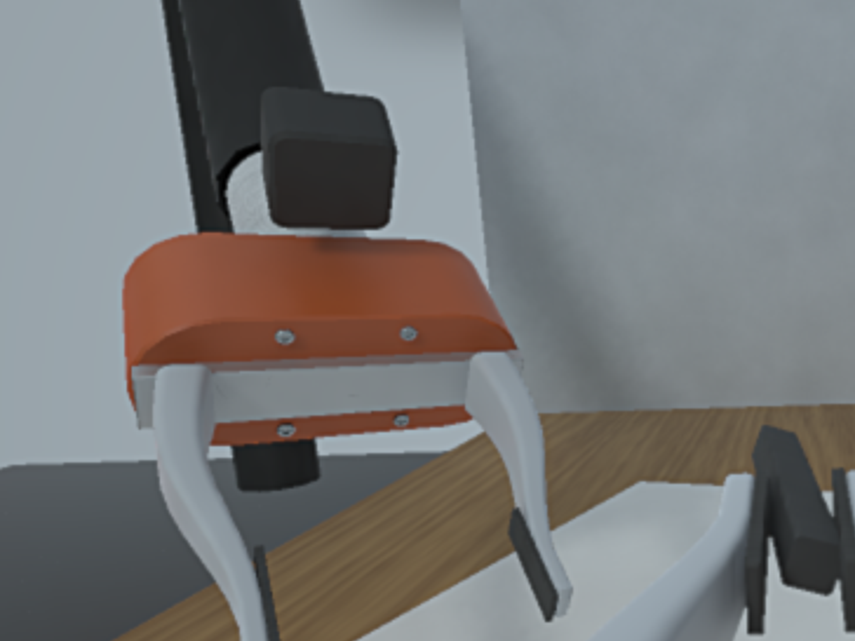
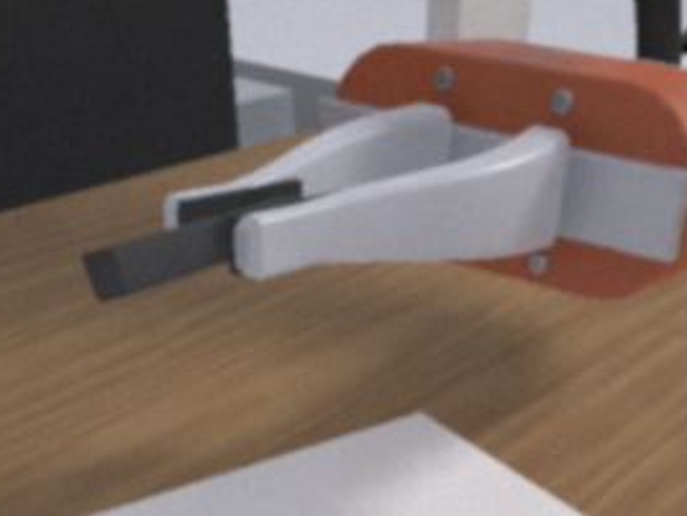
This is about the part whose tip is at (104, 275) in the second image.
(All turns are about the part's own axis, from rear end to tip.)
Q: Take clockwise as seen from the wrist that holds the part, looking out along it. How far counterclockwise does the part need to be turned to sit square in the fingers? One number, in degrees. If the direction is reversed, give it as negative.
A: 19.8
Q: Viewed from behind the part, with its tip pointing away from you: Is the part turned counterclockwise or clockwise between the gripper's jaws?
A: clockwise
